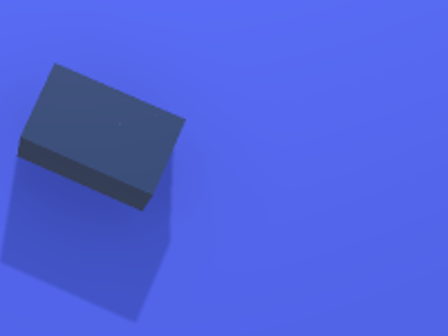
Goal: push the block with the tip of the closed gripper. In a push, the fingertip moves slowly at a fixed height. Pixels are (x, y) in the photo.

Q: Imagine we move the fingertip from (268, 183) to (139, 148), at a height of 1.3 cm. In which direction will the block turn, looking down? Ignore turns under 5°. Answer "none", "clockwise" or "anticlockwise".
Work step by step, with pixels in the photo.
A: In the photo, it goes mostly left.
The center of mass is at (99, 138).
The push's line passes through the center of mass.
Pushing left, through the center of mass, slides it with almost no turn.
Answer: none
